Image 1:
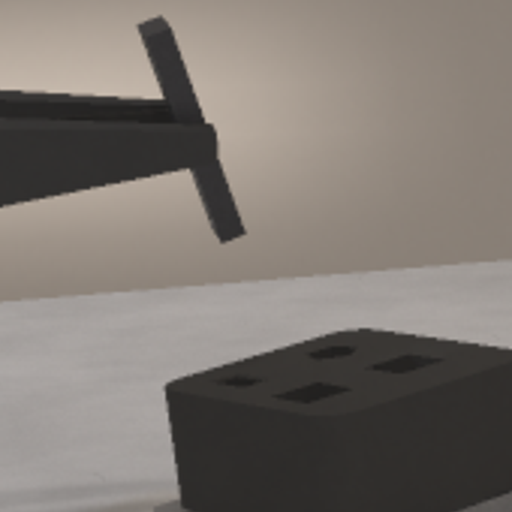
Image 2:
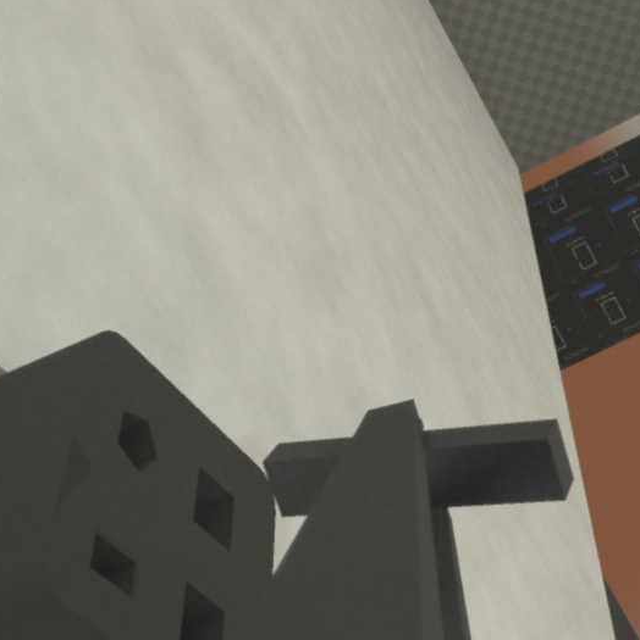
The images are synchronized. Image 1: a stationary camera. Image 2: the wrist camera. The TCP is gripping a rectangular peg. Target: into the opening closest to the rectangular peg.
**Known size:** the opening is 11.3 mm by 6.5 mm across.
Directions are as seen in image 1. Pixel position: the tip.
(229, 231)

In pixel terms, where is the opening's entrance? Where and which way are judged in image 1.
(240, 380)

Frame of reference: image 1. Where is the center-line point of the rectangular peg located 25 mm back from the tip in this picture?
(192, 130)

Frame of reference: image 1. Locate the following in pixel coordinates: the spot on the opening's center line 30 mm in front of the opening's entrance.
(221, 249)

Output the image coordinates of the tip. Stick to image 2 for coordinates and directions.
(280, 480)

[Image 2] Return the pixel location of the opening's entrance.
(116, 563)

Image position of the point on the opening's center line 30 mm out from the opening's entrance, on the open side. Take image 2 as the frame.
(266, 506)

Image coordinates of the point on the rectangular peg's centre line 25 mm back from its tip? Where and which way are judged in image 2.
(412, 470)

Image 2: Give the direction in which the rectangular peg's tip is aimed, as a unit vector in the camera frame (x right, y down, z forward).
[-0.91, 0.17, 0.37]

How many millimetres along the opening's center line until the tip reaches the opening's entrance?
33.2 mm

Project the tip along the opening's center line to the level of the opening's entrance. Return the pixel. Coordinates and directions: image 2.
(115, 543)

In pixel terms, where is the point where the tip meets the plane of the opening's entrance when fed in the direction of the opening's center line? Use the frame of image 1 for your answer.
(249, 376)

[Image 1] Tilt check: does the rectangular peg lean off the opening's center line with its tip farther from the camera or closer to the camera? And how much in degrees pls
12 degrees farther

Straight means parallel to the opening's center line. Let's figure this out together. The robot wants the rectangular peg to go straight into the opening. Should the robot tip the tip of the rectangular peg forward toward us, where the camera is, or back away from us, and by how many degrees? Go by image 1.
Forward toward us, 12 degrees.

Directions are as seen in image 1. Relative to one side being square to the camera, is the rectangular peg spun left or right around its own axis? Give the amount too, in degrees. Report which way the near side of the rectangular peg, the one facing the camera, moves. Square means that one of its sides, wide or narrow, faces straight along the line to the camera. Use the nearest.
Hard to tell from this view: somewhere between 13 degrees left and 16 degrees right. A closer look or another angle would help.

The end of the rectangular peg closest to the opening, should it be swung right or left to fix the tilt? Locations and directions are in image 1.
It should be swung left.

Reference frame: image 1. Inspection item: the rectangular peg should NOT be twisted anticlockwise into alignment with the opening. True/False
False

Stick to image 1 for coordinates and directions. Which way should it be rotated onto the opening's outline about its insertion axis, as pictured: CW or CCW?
CCW

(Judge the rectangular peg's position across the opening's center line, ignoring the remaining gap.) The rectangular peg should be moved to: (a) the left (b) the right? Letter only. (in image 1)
a

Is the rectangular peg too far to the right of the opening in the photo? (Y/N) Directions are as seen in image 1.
Y

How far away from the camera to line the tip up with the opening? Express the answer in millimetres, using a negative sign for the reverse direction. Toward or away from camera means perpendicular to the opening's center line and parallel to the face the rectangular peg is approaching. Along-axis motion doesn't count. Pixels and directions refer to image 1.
-2.9

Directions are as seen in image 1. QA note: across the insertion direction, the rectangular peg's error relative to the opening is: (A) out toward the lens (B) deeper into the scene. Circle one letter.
B

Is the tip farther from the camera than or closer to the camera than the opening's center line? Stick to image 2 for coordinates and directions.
Farther

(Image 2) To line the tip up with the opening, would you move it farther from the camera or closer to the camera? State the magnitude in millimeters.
1.3 mm closer
